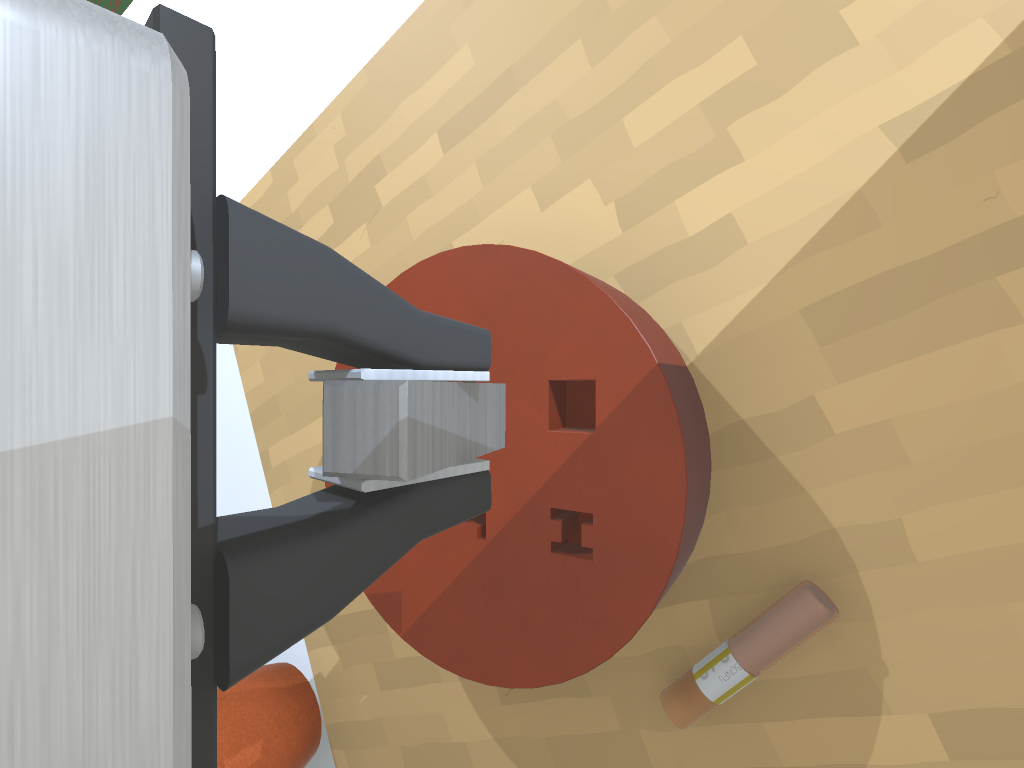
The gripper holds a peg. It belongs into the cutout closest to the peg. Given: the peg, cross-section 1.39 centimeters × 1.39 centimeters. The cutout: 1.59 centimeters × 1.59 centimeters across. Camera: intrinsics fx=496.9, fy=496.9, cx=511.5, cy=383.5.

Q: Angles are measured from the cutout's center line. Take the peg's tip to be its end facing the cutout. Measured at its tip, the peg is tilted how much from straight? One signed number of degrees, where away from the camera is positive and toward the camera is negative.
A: +14°
